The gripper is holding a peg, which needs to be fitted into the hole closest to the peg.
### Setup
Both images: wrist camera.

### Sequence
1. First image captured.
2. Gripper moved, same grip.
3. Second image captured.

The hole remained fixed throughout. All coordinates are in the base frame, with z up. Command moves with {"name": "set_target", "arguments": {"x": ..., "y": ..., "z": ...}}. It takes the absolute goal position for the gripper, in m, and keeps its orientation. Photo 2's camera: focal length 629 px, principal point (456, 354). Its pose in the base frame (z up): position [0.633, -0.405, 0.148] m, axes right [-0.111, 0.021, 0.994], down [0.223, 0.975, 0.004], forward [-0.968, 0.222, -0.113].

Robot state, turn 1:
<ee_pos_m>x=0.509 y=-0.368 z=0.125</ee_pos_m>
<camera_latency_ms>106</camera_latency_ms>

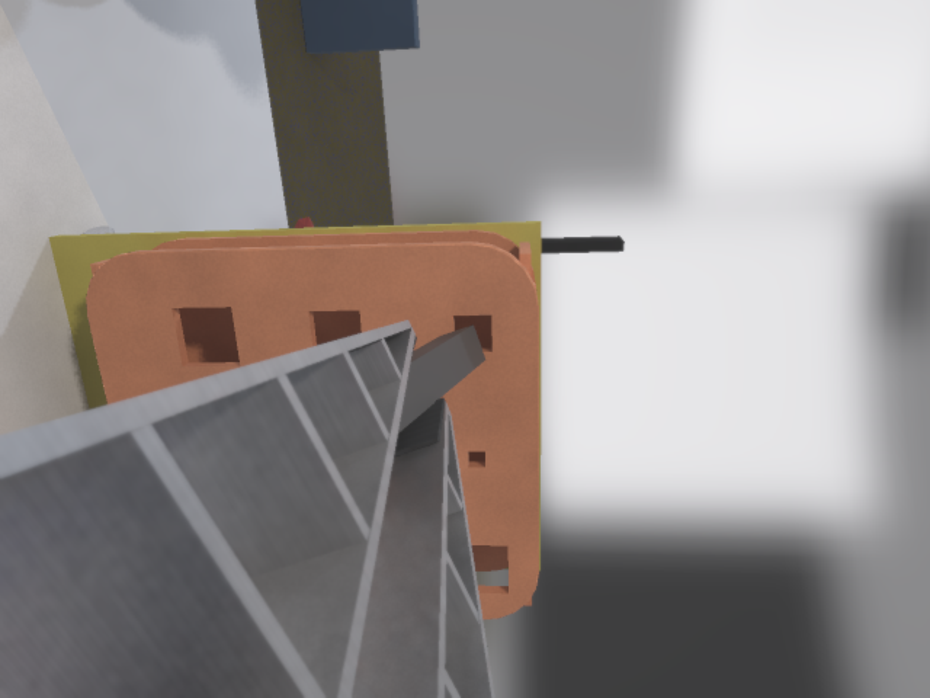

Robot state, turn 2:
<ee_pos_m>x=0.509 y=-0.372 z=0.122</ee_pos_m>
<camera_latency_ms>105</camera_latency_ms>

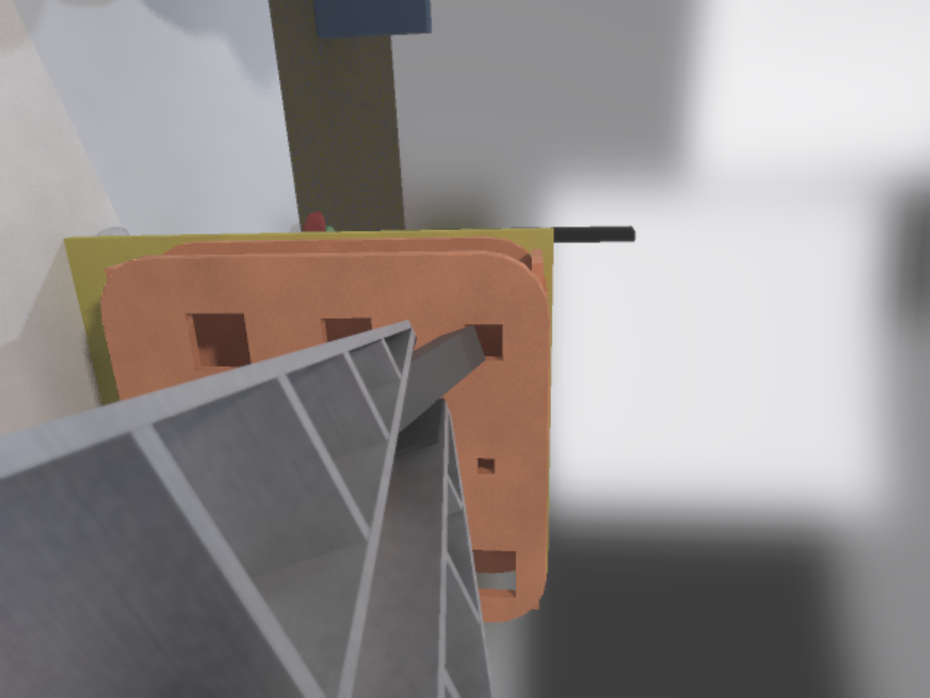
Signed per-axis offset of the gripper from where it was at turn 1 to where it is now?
x=0.000 y=-0.004 z=-0.003
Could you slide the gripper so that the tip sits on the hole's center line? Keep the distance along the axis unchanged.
{"name": "set_target", "arguments": {"x": 0.509, "y": -0.373, "z": 0.127}}
